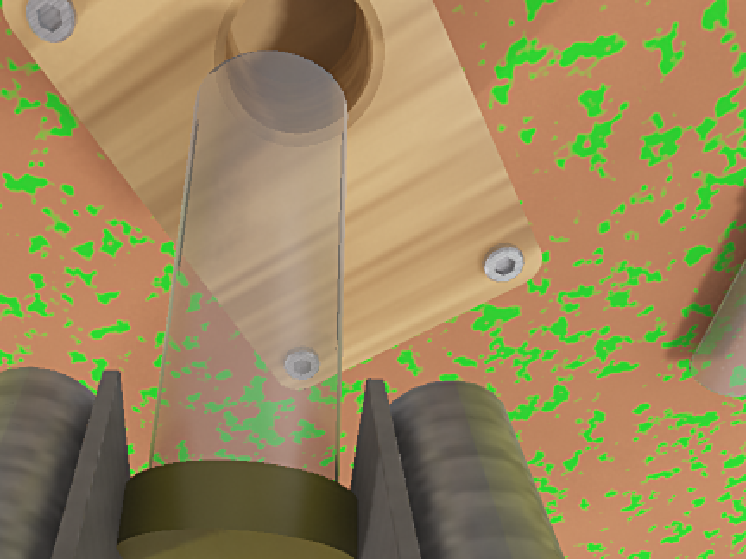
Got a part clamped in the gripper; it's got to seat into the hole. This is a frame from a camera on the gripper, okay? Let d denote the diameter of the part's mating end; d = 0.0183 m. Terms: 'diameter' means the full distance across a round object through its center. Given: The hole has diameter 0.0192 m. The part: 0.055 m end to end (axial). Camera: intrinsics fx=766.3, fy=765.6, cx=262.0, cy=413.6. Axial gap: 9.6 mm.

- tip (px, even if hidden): x=271, y=108
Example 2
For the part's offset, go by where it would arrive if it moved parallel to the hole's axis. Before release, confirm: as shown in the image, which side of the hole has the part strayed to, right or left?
Left
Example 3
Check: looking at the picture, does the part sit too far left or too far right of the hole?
Too far left
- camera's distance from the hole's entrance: 10.8 cm
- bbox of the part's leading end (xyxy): [203, 51, 339, 156]
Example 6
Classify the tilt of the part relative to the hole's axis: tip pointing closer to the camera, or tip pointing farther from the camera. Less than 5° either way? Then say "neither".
closer
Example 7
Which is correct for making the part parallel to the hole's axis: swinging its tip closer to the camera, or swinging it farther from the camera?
farther
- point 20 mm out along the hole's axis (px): x=306, y=112
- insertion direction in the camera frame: [0.00, -0.63, 0.78]
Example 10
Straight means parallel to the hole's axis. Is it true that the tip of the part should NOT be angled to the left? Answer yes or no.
no
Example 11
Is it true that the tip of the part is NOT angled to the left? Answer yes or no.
yes
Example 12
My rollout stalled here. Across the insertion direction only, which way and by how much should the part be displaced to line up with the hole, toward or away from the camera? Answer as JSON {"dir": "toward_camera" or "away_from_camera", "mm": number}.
{"dir": "toward_camera", "mm": 2.4}
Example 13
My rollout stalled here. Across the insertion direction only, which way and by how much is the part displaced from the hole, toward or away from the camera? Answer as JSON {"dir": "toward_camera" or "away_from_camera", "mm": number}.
{"dir": "away_from_camera", "mm": 2.4}
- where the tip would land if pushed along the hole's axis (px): x=270, y=84
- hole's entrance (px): x=299, y=61
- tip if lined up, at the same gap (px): x=302, y=83
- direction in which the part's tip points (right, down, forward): [0.06, -0.91, 0.41]
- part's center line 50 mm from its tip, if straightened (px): x=278, y=337
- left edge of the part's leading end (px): x=204, y=110
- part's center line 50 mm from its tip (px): x=241, y=506
